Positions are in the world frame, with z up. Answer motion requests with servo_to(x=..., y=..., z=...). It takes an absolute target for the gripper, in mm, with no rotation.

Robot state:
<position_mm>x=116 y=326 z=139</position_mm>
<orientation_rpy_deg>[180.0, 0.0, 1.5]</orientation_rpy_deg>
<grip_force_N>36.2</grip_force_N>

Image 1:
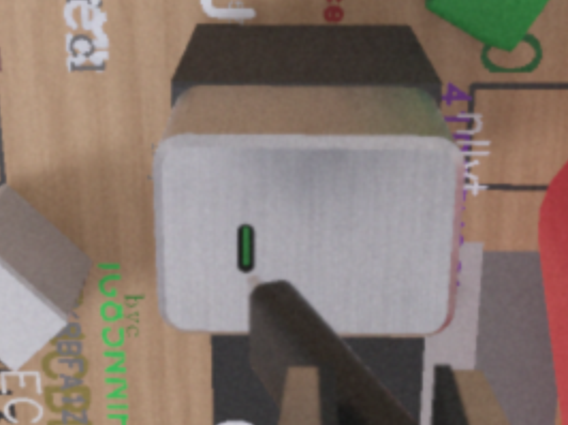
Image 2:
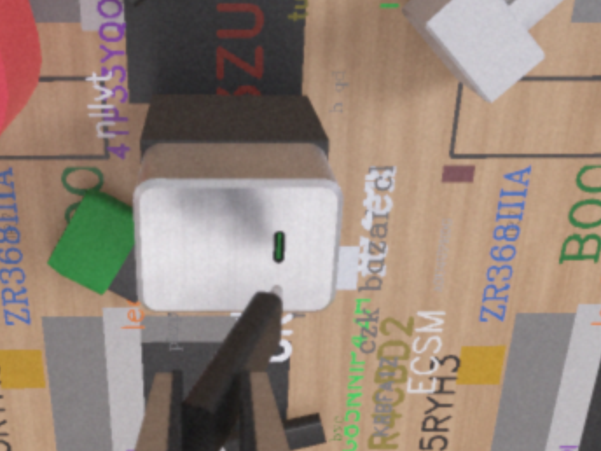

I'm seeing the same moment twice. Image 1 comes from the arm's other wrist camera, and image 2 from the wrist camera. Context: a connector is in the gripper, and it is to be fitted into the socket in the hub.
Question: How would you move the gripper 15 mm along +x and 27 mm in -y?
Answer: servo_to(x=131, y=299, z=139)
